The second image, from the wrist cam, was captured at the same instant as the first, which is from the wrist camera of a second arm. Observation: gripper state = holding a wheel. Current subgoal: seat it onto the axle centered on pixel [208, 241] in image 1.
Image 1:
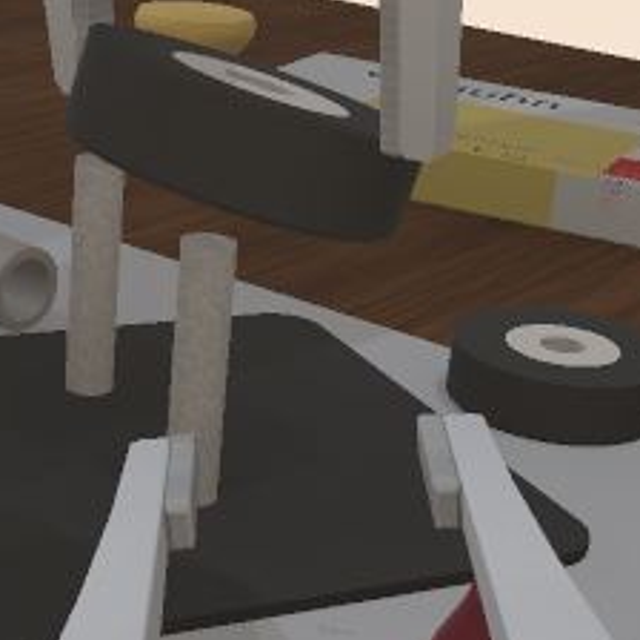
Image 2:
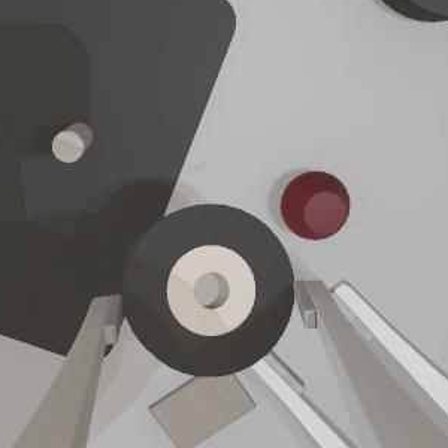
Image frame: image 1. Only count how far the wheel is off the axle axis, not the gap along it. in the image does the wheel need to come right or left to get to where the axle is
left
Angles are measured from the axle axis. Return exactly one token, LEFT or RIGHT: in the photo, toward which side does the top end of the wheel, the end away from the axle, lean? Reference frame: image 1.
RIGHT
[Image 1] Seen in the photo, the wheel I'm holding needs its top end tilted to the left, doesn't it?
Yes
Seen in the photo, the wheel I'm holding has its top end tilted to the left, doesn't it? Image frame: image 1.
No
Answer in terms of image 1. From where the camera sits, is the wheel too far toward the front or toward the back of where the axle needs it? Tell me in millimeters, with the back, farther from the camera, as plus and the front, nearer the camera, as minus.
-44.1 mm
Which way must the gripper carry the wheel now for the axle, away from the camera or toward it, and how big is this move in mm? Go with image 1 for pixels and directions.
Away from the camera, 44.1 mm.
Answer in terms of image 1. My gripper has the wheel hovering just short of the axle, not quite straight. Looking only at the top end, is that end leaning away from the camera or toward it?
Away from the camera.
